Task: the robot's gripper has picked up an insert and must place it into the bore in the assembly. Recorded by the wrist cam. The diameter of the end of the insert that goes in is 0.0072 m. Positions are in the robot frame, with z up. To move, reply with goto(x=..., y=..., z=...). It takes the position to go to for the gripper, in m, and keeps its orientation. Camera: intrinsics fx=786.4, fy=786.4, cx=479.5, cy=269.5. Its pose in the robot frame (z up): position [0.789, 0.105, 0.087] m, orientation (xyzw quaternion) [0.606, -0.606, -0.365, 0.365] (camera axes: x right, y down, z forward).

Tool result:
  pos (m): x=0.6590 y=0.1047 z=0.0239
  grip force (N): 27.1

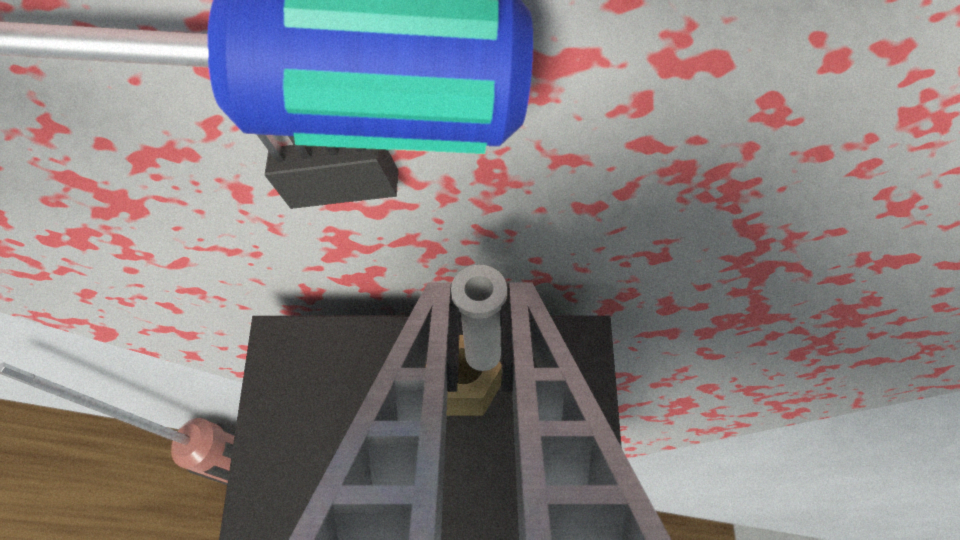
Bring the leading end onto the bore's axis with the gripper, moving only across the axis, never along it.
goto(x=0.6590, y=0.1088, z=0.0238)

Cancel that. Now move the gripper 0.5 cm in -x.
goto(x=0.6540, y=0.1047, z=0.0239)
